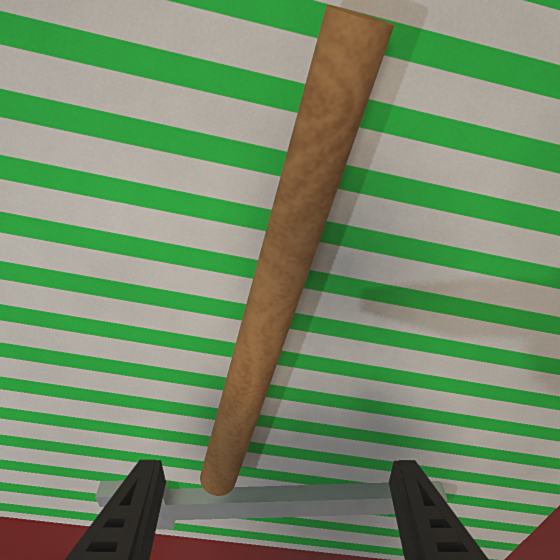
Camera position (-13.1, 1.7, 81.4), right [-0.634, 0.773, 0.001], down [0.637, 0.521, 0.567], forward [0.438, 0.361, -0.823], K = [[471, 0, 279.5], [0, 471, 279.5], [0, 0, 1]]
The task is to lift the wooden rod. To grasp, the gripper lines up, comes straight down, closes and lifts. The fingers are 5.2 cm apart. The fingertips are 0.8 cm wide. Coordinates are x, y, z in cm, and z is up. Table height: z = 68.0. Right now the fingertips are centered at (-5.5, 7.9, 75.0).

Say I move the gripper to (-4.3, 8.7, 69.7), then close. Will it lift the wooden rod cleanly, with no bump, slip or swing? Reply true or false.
false

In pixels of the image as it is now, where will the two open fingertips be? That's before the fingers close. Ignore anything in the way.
(197, 355) and (349, 356)

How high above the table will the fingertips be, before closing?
1.7 cm
